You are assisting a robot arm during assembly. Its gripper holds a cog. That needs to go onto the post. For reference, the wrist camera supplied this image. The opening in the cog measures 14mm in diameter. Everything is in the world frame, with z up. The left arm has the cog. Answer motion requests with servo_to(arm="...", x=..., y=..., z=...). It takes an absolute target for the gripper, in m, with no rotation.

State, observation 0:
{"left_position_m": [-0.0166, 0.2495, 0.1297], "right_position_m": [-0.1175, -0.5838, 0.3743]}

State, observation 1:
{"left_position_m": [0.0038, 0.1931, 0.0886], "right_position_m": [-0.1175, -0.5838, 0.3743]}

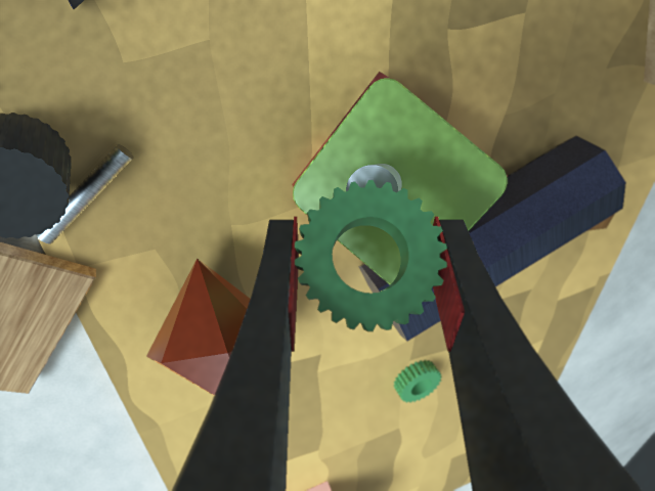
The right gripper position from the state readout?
[-0.1175, -0.5838, 0.3743]
